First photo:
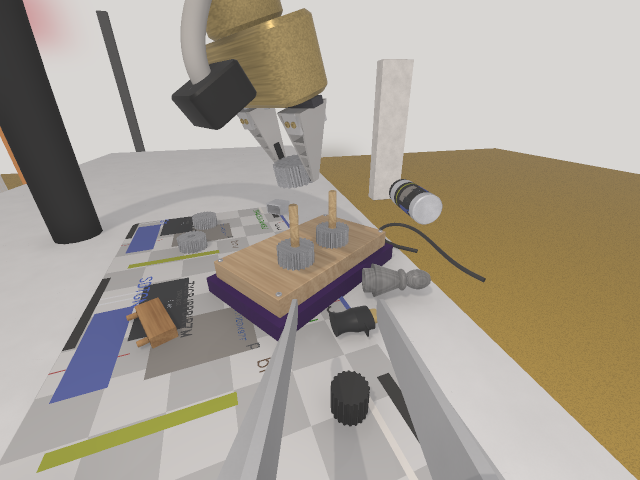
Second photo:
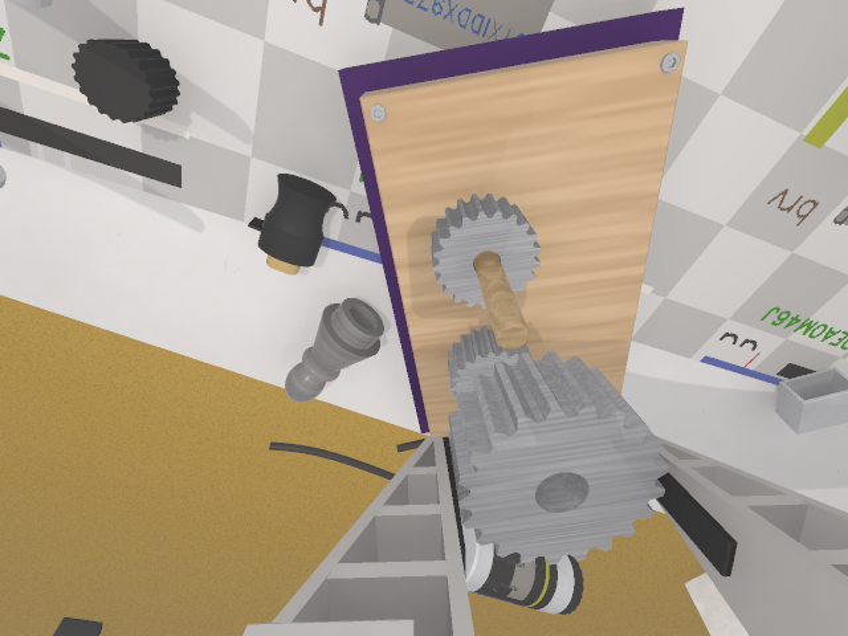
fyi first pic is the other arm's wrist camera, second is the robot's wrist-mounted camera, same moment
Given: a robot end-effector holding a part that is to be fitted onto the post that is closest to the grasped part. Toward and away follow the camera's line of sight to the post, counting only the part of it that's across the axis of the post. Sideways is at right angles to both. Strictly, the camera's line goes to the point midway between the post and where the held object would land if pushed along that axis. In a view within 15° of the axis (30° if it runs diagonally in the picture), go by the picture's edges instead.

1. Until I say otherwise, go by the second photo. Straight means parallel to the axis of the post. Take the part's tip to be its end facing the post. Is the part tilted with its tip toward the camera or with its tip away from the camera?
It's tilted 11° with its tip away from the camera.
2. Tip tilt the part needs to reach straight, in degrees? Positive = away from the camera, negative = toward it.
-11°
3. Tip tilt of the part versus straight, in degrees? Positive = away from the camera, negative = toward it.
+11°
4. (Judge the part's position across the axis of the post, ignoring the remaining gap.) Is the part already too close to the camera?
No
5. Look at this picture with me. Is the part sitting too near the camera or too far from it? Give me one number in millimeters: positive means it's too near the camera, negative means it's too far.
-7.5 mm
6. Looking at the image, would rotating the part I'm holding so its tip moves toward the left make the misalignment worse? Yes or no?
Yes
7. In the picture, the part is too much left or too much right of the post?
Too much left
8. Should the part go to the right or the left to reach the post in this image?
The right
